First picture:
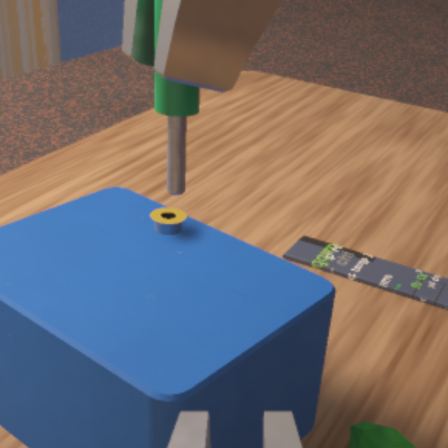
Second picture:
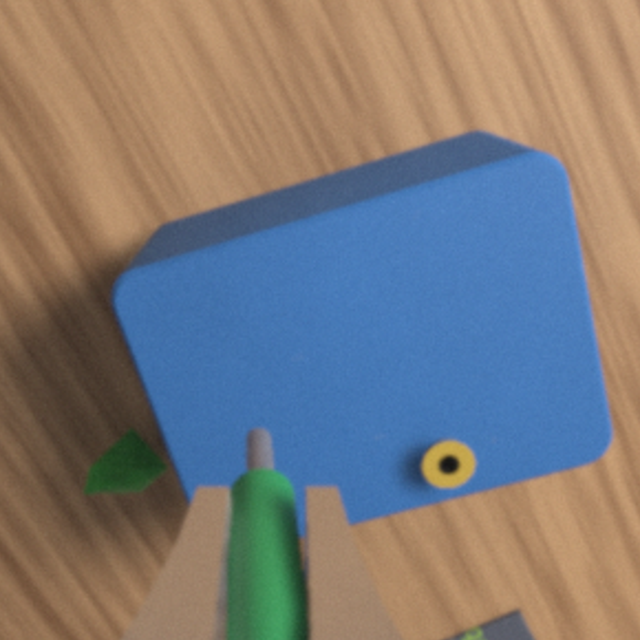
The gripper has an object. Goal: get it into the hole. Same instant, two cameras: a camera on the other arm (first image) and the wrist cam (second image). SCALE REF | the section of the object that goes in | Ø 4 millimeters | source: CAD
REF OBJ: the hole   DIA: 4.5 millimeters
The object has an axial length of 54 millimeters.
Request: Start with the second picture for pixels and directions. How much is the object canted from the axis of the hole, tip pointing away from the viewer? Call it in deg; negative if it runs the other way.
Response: -2.3

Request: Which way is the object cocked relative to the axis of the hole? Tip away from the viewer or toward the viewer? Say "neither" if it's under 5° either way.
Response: neither

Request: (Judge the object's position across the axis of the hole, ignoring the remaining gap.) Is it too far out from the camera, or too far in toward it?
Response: Too far in toward the camera, 25.8 mm.

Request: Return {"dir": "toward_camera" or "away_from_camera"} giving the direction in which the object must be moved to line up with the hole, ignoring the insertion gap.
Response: {"dir": "away_from_camera"}

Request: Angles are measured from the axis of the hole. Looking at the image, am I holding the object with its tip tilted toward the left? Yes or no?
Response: Yes

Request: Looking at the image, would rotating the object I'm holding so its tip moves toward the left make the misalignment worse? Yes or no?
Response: Yes

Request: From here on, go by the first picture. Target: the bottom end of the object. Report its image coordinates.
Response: [176, 193]

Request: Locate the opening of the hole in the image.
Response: [168, 215]

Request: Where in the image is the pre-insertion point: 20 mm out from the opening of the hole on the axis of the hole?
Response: [169, 149]

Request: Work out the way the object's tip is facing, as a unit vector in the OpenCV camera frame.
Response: [-0.06, 0.87, 0.48]

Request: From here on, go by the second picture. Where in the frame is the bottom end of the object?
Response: [258, 437]

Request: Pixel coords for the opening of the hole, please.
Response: [448, 464]

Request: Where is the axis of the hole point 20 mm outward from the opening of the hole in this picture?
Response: [470, 518]

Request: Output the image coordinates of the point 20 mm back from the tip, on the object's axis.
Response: [262, 505]

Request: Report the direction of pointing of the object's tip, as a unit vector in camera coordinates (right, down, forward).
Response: [-0.06, -0.37, 0.93]

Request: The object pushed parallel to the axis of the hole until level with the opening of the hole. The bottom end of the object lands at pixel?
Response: [262, 376]

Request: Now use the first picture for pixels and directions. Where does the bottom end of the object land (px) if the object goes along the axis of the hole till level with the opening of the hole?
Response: [174, 293]
